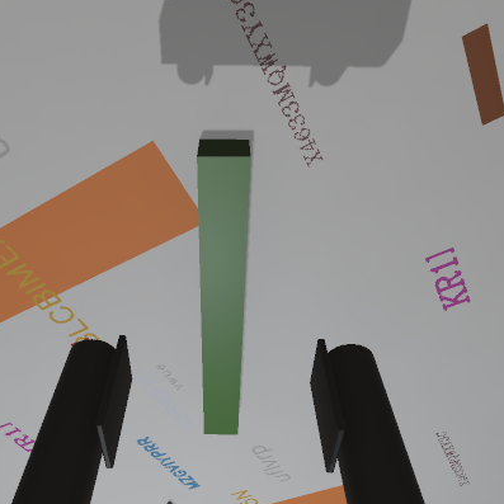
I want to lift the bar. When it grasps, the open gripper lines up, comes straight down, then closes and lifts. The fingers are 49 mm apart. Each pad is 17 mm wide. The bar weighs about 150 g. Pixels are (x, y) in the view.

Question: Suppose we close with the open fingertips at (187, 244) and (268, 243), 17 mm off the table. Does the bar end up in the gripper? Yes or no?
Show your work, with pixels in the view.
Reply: Way in: clear.
The fingers overlap it by 8 mm from their tips.
Width at the pads: 27 mm
Once gripped, the pads press on it head-on.
Weight: about 150 g
Center of mass: (222, 314), 61 mm horizontally from the middle of where it's gripped
The pads can hold that.
Answer: Yes
